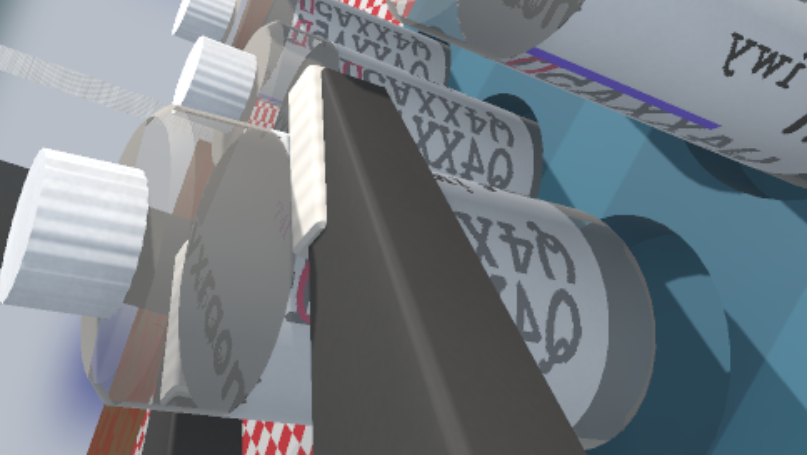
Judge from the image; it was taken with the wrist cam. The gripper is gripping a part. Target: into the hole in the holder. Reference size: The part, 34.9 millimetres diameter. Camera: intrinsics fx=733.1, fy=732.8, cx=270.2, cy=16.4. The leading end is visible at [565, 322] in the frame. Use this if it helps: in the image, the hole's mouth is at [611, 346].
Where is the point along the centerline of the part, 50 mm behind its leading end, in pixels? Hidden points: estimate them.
[284, 271]
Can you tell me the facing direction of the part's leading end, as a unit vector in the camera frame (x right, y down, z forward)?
[0.89, 0.29, 0.36]
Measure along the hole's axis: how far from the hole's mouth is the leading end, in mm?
10.7 mm
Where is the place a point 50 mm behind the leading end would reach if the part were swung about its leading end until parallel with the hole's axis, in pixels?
[276, 229]
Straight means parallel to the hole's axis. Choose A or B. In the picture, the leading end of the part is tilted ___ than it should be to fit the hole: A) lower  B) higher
B
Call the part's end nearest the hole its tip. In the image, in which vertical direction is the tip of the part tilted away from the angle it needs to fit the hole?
Up
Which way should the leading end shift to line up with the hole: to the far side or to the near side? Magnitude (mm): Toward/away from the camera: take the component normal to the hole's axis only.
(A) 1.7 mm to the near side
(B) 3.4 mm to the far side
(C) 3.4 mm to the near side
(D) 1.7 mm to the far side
D
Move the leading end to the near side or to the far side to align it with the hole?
far side
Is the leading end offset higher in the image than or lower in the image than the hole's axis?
higher
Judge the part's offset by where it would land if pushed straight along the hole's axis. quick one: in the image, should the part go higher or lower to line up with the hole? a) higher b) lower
b
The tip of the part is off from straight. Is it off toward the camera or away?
away
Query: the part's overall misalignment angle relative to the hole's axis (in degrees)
9°
